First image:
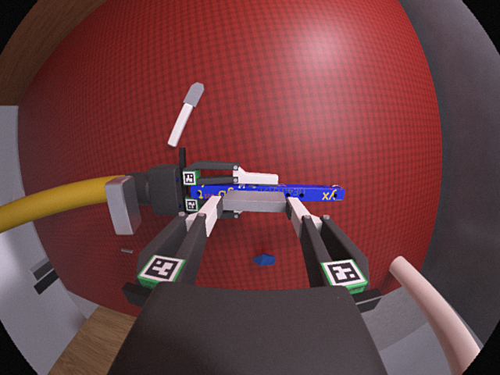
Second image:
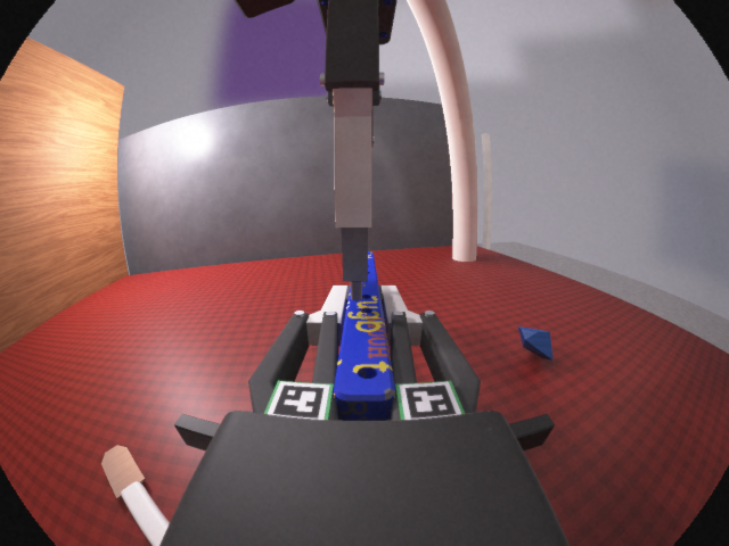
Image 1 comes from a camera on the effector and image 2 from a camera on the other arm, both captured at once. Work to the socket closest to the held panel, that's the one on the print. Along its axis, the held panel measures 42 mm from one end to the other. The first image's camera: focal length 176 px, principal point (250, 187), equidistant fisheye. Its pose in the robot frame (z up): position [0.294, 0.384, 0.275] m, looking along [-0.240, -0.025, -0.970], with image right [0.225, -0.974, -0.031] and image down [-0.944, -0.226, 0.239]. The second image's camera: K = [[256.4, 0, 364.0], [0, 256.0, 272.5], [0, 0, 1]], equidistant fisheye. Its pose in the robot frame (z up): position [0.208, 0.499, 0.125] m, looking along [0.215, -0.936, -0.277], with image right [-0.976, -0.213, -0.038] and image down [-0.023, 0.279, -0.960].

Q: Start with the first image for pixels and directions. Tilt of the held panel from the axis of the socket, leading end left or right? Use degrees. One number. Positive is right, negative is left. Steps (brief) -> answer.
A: Leading end at (256, 192)
30 mm back along its center line: (254, 201)
If it were straight, that would be at (256, 202)
The difference has a component of 1.5 px left
At about 1.02 px/mm, that's 1.5 / 1.02 = 1.5 mm
Its tail end leans asin(1.5 / 30) = 3° that way, so its leading end points right
So: 3
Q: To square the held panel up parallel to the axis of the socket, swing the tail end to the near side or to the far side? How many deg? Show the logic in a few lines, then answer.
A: Leading end at (256, 192)
30 mm back along its center line: (254, 201)
If it were straight, that would be at (256, 202)
The difference has a component of 0.5 px to the near side
At about 0.96 px/mm, that's 0.5 / 0.96 = 0.5 mm
Its tail end leans asin(0.5 / 30) = 1° that way, so its leading end points to the far side
So: Far side, 1 degree
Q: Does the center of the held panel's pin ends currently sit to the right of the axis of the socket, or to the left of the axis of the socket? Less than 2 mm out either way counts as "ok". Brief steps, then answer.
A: Leading end at (256, 192), socket at (268, 195)
Gap along the axis ≈ 5.7 mm
Pushed straight in, it lands at (256, 191)
Its miss has a component of 12.0 px left
Scale that way ≈ 0.85 px/mm
Offset = 12.0 / 0.85 = 14.1 mm
So: Left
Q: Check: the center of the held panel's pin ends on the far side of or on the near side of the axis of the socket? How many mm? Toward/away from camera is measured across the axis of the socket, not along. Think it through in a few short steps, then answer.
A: The first image: leading end at (256, 192), socket at (268, 195)
The second image: leading end at (357, 281), socket at (365, 283)
Let g be the gap along the axis, d the offset away from the first image's camera, and s the offset to the right in the first image
s ≈ -14.1 mm
In the first image it looks -5.8 mm out along the axis: 0.33 g + 0.94 d + 0.1 s = -5.8
In the second image it looks 0.7 mm out along the axis: 0.95 g + 0.05 d + 0.31 s = 0.7
Solving: g = 5.7 mm, d = -6.7 mm
So: Near side, 6.7 mm
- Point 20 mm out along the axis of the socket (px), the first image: (270, 200)
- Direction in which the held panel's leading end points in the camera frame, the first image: [0.08, -0.27, 0.96]
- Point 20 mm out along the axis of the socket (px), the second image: (366, 250)
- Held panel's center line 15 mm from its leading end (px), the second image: (357, 254)
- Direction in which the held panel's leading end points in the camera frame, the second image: [0.01, 0.95, 0.33]
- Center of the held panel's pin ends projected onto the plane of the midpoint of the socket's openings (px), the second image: (357, 291)
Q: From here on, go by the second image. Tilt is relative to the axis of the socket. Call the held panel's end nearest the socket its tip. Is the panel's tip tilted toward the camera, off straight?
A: No.
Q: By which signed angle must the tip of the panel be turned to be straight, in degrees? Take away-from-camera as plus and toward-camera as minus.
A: -3°
